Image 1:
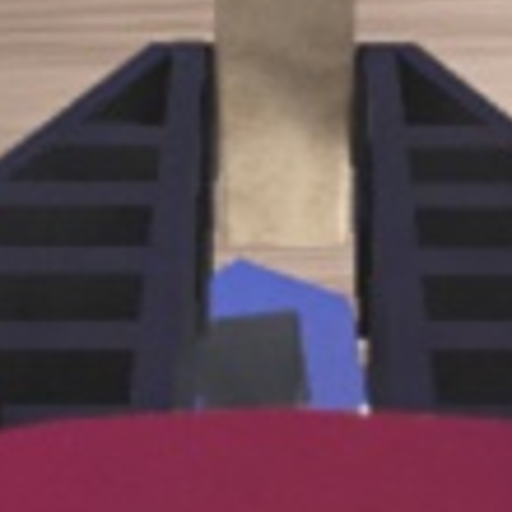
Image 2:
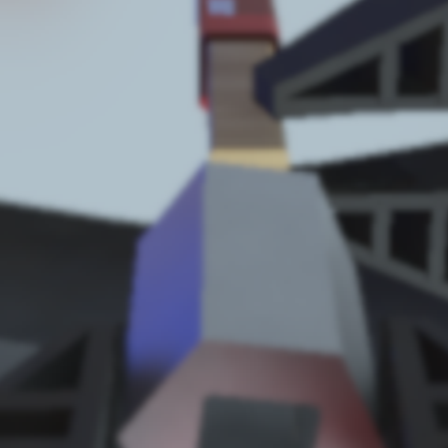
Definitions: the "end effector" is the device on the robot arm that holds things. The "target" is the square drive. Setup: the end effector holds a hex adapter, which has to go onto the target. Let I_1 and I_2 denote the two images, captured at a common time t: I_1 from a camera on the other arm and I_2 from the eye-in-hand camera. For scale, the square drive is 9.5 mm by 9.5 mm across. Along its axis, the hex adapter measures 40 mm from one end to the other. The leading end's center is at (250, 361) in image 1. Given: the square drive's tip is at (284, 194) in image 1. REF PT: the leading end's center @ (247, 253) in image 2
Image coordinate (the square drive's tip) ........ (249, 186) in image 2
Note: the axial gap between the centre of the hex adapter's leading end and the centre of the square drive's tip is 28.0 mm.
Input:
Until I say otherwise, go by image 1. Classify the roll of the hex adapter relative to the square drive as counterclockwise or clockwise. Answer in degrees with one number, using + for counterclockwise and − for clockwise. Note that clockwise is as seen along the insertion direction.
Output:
-7
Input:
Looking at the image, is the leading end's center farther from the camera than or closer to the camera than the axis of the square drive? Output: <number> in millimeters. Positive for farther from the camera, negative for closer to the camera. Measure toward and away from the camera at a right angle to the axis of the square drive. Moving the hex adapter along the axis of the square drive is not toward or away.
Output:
1.1
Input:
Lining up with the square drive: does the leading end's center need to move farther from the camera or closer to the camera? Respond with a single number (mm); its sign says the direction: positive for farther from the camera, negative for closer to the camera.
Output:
-1.1
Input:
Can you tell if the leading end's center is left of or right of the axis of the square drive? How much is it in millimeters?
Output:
2.9 mm left
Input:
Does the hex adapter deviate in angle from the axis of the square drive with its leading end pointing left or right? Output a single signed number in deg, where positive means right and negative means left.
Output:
-2
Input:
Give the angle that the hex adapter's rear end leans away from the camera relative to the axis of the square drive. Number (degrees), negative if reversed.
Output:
1
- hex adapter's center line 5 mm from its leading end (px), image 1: (253, 388)
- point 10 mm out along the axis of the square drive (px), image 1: (283, 263)
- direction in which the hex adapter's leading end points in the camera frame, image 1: [0.01, -0.60, -0.80]
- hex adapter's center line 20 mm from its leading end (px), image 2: (251, 340)
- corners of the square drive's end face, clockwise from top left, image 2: (209, 149), (288, 149), (287, 223), (209, 223)
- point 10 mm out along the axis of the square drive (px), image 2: (251, 216)
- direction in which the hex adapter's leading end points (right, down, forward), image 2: [-0.06, -0.45, 0.89]
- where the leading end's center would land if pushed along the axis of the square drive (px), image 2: (240, 164)
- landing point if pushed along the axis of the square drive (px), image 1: (247, 183)
